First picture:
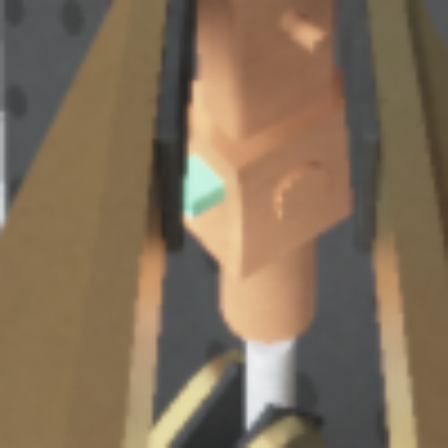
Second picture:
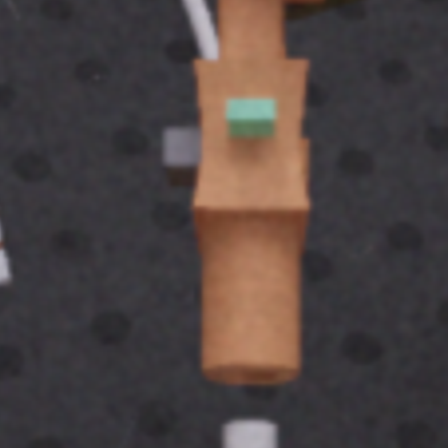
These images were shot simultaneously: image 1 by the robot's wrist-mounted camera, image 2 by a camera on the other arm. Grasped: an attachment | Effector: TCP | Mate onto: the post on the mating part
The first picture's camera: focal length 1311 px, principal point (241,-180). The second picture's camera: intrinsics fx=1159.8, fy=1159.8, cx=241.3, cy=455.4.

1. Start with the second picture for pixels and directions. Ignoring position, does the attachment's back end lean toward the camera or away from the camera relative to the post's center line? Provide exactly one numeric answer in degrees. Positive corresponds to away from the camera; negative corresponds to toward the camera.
0

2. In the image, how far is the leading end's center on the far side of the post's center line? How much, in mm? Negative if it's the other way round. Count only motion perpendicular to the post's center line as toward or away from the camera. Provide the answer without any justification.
-0.1

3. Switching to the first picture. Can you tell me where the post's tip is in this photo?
(269,335)

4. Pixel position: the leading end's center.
(268,305)

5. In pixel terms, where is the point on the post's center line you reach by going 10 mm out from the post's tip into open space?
(269,277)

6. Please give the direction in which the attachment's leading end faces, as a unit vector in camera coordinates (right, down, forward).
[0.02, 0.84, 0.53]

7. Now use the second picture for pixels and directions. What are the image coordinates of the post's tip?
(250,426)

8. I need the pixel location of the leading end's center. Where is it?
(250,375)

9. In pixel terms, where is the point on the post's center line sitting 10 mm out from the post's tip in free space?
(250,334)

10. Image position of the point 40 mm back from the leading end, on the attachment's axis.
(251,24)

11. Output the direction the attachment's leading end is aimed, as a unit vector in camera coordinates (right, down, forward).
[0.00, 0.99, -0.14]

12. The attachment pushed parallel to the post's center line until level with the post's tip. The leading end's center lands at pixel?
(250,426)

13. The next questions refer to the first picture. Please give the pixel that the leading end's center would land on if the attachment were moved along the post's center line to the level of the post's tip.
(268,336)

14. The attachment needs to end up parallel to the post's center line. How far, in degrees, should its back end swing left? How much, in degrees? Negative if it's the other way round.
0
